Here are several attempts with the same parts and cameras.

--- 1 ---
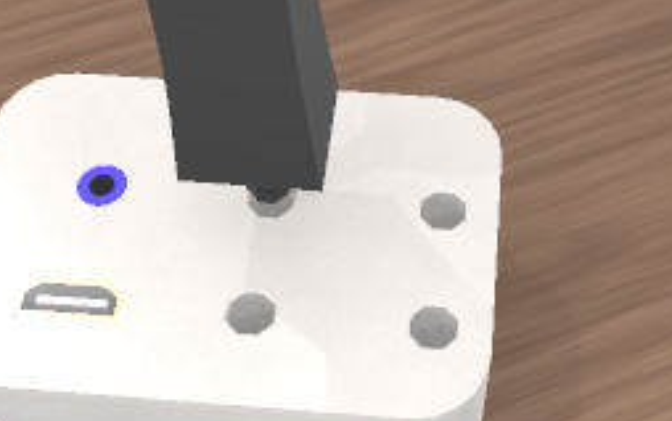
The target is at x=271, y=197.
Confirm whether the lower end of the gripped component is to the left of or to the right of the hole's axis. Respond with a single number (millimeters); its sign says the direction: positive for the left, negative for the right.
0

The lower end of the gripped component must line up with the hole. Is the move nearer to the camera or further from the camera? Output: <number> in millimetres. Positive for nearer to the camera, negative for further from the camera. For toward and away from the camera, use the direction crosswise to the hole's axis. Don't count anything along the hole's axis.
0

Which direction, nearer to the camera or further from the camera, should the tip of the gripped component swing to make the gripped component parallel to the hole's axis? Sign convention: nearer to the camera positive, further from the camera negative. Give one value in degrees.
0
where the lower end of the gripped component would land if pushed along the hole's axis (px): x=271, y=196
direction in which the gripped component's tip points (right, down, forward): [-0.01, 0.51, 0.86]

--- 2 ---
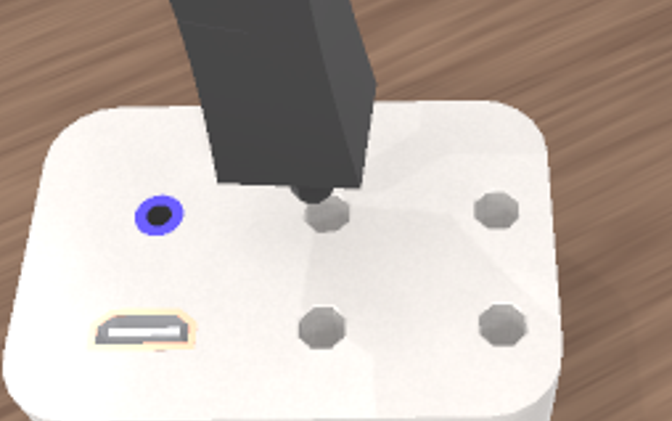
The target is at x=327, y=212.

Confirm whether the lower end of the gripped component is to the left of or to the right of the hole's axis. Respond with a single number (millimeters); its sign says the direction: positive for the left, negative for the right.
+1

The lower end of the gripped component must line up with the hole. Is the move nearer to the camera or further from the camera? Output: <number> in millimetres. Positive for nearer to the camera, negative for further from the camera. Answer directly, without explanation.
+1

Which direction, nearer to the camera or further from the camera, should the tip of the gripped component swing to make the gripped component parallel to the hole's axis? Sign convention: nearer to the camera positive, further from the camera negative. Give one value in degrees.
-1
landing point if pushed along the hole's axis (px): x=318, y=210
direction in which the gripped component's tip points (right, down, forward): [0.08, 0.51, 0.86]

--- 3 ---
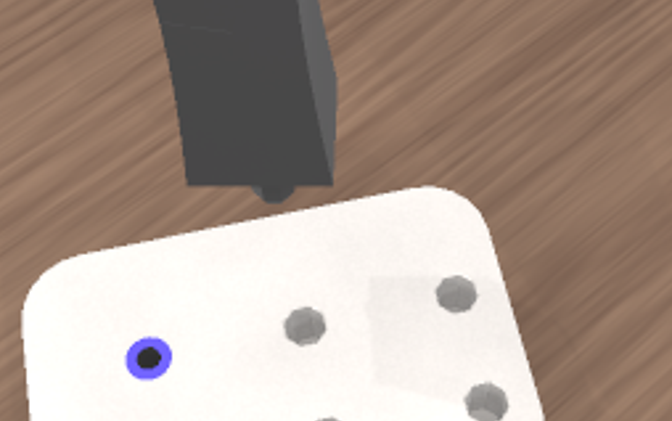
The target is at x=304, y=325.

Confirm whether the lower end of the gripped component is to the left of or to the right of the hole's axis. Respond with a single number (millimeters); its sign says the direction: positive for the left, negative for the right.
0

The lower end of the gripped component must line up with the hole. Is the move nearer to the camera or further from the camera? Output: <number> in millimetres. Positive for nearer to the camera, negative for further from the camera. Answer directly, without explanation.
+13

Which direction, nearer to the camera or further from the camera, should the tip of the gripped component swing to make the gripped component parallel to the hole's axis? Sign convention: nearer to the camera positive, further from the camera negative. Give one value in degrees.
-5
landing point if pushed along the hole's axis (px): x=291, y=263
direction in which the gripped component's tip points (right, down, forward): [0.00, 0.51, 0.86]

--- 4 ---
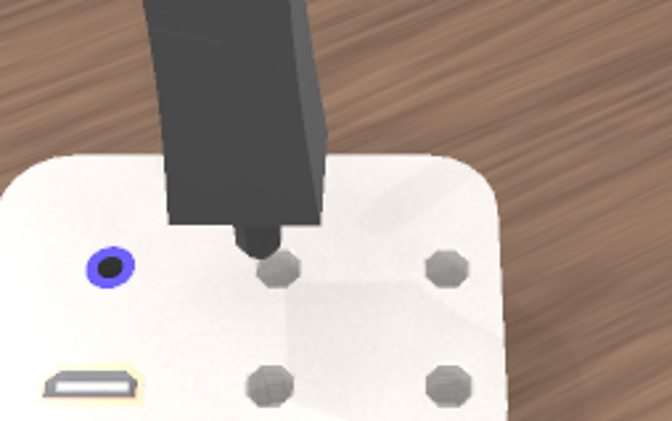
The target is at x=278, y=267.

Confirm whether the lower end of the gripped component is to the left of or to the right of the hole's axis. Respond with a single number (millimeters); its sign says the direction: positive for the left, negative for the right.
+2

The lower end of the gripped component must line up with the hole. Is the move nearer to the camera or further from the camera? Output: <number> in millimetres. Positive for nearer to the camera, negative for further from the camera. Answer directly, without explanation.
-3

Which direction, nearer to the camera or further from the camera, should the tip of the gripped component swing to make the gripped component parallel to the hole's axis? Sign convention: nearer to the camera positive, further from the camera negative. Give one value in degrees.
-10
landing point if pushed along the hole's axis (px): x=269, y=284
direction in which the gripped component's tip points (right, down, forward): [-0.02, 0.65, 0.76]

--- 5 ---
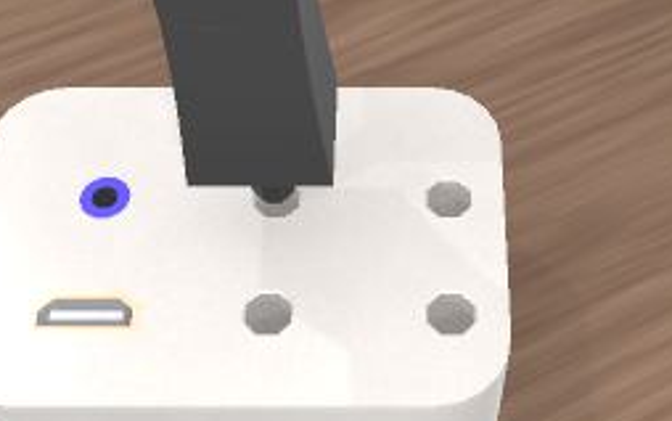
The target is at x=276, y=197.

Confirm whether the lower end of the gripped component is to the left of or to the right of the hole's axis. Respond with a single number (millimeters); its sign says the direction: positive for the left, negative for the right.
0

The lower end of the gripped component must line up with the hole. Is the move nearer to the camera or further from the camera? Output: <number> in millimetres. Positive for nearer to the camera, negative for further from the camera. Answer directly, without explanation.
0

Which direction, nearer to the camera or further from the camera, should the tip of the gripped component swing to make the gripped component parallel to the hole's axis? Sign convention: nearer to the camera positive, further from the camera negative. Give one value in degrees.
0
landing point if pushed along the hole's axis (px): x=276, y=197
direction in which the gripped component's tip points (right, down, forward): [0.00, 0.51, 0.86]

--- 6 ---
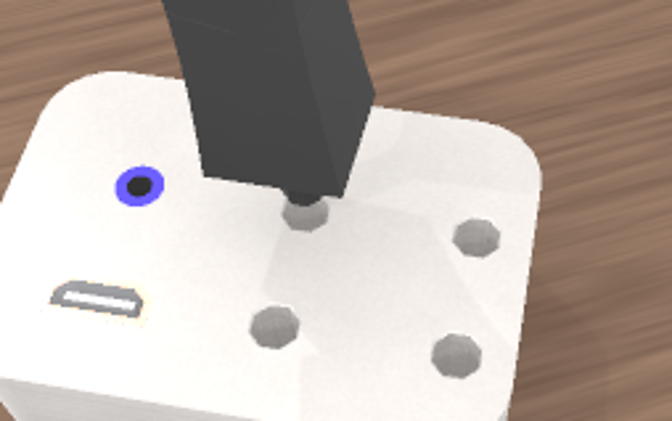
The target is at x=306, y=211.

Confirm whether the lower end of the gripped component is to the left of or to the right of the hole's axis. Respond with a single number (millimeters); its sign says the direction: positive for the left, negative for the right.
0

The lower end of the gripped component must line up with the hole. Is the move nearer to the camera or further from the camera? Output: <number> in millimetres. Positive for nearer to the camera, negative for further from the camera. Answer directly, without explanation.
+2

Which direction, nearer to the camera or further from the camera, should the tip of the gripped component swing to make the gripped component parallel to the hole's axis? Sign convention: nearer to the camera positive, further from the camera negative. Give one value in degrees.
-1
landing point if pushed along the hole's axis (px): x=307, y=201
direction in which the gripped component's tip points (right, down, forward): [0.06, 0.51, 0.86]

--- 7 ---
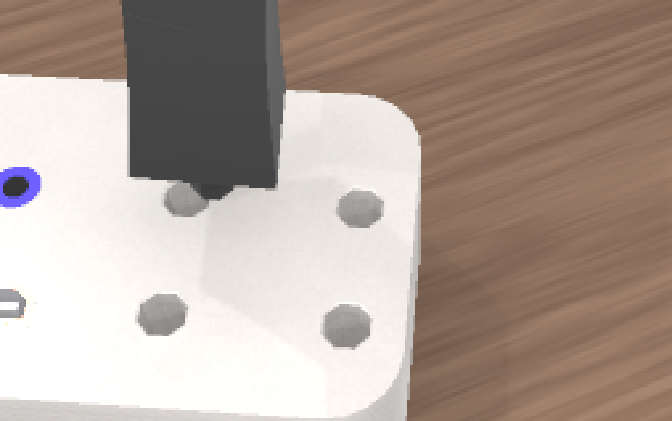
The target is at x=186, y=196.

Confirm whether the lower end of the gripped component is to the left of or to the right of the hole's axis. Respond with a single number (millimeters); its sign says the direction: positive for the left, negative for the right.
-4

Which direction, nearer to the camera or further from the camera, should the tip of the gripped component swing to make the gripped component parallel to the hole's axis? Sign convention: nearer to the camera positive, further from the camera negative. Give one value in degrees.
+3
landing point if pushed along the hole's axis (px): x=213, y=189
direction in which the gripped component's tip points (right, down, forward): [-0.13, 0.50, 0.86]

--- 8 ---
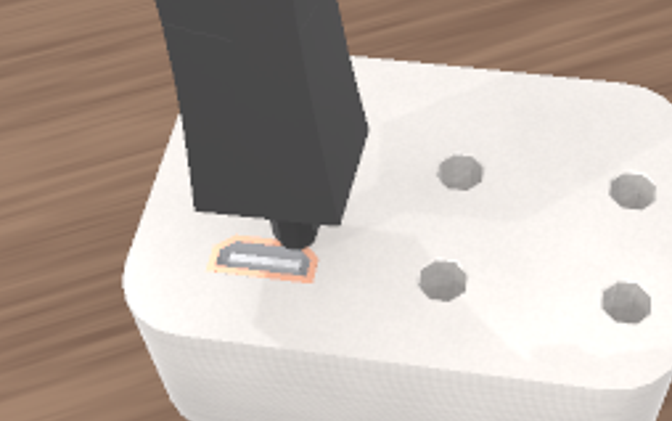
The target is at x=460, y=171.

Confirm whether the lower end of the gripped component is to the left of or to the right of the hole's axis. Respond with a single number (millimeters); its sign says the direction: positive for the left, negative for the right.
+26

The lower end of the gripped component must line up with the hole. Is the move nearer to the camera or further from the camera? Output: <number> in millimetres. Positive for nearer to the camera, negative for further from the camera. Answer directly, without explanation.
-12

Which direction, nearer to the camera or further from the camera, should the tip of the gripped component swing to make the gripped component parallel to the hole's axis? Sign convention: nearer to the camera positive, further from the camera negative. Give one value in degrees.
-6
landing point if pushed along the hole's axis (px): x=298, y=241
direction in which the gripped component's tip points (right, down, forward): [0.05, 0.63, 0.77]
